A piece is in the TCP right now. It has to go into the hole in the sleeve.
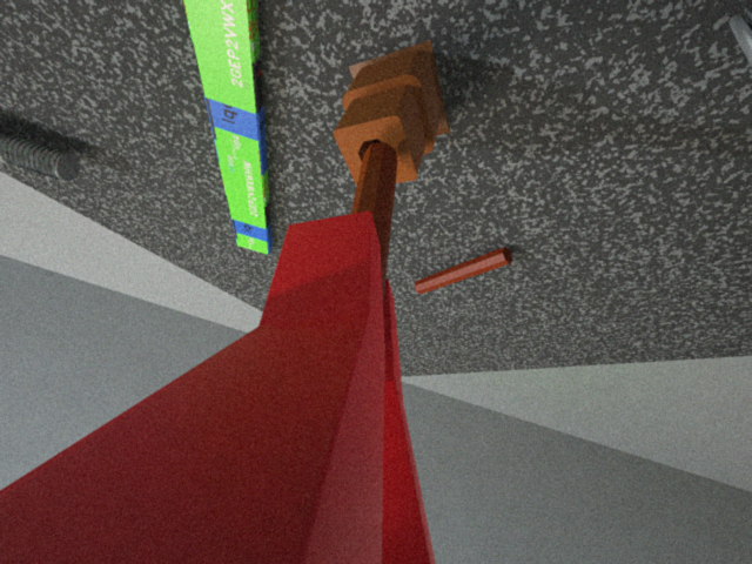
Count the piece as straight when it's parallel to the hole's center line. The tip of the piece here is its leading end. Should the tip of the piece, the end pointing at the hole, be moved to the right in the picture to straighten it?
Yes

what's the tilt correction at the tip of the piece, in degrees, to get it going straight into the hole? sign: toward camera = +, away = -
+6.9°

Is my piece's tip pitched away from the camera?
Yes.

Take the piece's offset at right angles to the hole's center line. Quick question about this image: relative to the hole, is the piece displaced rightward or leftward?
It's displaced rightward.

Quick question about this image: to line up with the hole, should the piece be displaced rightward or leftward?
It should be displaced leftward.

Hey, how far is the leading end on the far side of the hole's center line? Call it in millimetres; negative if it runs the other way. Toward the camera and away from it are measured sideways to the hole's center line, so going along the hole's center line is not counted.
-2.9

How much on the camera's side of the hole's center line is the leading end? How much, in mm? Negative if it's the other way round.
2.9

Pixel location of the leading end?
[381, 158]

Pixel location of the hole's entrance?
[376, 156]

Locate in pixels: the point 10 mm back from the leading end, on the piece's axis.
[376, 185]

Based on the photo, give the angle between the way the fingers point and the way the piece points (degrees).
7.1 degrees

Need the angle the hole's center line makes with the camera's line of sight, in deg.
35.8 degrees

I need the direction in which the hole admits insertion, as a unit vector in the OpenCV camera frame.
[0.24, -0.79, 0.57]

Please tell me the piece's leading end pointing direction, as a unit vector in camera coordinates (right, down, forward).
[0.10, -0.76, 0.64]

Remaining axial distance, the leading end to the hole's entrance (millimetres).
3.9 mm

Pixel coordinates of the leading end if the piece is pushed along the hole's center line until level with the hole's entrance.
[385, 147]

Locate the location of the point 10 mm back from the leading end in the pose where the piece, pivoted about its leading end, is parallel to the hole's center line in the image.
[369, 187]
